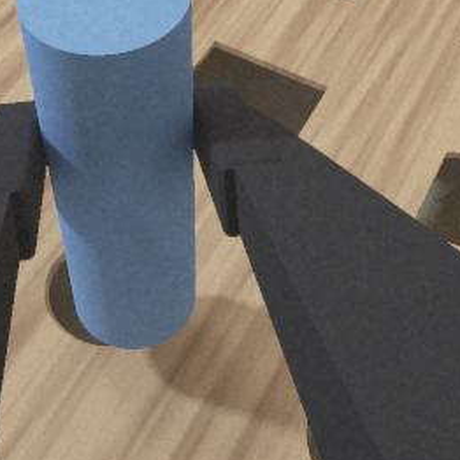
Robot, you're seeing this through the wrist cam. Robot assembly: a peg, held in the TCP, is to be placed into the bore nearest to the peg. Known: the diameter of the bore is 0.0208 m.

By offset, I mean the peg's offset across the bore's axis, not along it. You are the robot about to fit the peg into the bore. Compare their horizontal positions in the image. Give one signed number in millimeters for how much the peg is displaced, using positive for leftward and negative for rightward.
-4.2 mm
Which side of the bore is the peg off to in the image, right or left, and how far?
Right, 4.2 mm
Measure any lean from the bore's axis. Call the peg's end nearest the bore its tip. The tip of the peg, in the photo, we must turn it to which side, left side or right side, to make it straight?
left
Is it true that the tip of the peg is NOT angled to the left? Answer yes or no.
yes
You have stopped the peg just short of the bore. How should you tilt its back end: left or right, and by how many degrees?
Right, 4°
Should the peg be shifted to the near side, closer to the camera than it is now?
No
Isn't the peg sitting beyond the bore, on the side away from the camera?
No
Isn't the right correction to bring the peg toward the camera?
No
